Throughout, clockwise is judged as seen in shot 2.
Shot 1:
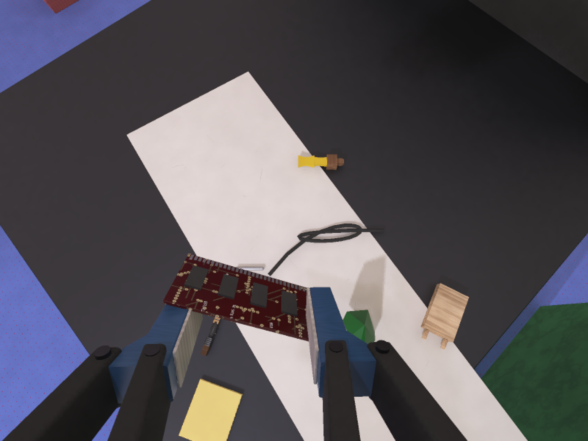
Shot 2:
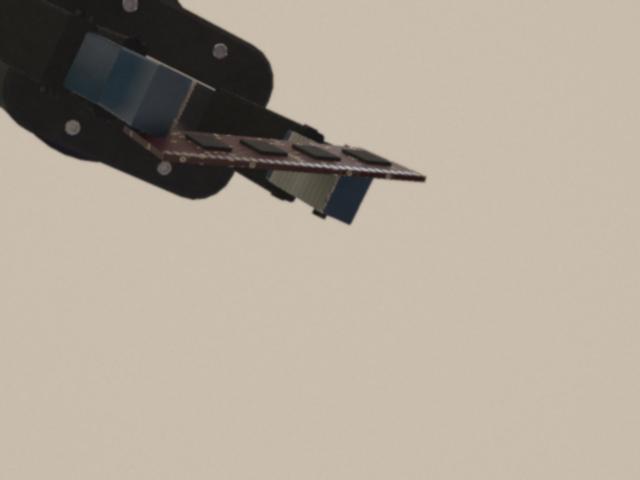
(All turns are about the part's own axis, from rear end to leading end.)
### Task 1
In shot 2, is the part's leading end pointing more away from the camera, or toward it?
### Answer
toward
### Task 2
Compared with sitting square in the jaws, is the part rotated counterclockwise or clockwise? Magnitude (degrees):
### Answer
counterclockwise, 19°
